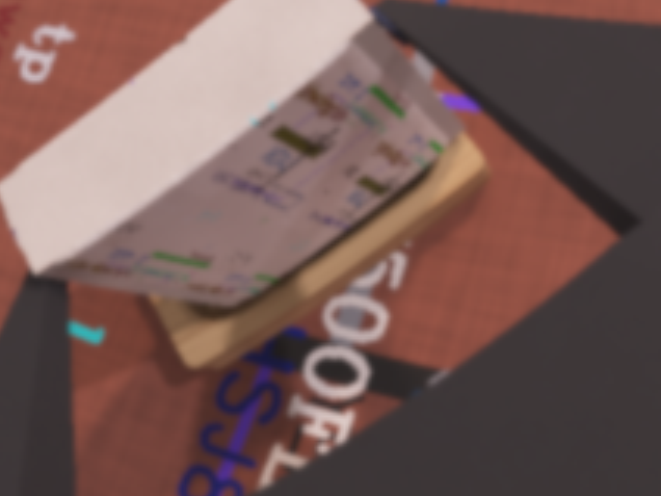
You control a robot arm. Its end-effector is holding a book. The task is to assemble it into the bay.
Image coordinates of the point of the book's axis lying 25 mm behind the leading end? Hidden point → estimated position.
(295, 179)
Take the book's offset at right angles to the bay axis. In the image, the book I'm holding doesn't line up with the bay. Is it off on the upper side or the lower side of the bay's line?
upper
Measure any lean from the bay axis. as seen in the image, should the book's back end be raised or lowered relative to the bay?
it should be raised.
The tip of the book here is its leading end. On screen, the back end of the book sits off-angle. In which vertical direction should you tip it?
Up
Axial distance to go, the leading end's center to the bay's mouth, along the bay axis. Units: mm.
Unclear at this size: about 0 to 16 mm. A closer look would settle it.
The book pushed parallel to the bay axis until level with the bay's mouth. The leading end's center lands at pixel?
(329, 195)
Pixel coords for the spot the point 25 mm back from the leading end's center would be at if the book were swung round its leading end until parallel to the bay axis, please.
(299, 175)
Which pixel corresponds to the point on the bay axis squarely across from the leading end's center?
(298, 216)
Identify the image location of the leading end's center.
(327, 194)
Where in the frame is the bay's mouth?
(300, 217)
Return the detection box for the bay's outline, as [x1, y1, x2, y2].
[174, 111, 432, 319]
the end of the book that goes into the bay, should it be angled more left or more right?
left
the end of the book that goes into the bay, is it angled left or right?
right
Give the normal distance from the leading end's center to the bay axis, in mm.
9.7 mm
